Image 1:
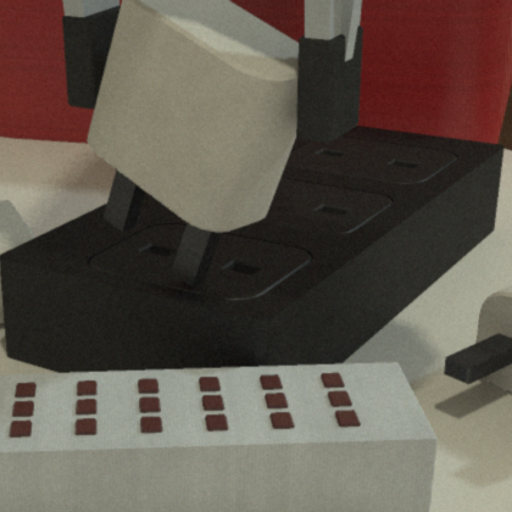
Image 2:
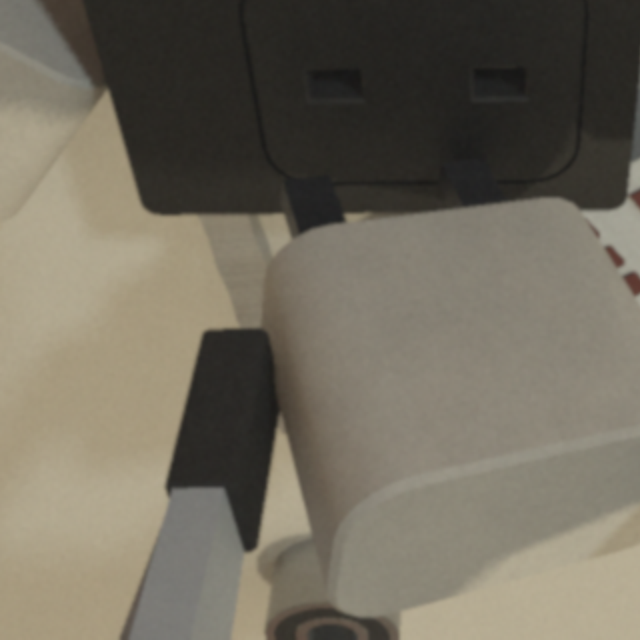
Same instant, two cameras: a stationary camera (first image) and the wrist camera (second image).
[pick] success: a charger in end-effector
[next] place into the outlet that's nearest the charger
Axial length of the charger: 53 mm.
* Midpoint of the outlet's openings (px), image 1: (199, 258)
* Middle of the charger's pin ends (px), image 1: (152, 250)
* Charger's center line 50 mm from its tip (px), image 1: (218, 38)
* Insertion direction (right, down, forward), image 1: [0.03, 0.89, 0.45]
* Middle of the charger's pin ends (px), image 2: (384, 177)
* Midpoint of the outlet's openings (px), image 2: (417, 85)
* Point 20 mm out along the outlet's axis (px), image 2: (410, 187)
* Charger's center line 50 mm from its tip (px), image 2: (521, 496)
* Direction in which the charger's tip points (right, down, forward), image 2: [-0.34, -0.59, 0.73]
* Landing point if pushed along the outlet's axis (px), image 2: (386, 154)
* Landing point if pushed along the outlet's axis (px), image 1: (152, 271)
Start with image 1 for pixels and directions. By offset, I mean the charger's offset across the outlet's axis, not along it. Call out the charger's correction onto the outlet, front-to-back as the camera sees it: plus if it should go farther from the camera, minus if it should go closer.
+7.5 mm
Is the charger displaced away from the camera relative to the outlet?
No
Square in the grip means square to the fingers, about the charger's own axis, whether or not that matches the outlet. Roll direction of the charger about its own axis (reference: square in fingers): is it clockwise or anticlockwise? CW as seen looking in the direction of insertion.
Clockwise
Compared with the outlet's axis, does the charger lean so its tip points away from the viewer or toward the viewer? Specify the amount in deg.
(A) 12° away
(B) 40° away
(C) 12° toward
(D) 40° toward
A
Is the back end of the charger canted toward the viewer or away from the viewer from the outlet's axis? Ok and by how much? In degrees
Toward, 12°
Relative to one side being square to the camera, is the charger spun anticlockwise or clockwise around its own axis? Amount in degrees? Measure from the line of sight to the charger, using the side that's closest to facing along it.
Clockwise, 36°
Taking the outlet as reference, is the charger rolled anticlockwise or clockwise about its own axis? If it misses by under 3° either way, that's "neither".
Clockwise
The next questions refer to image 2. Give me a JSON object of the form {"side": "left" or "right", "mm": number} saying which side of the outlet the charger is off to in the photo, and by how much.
{"side": "left", "mm": 3.4}
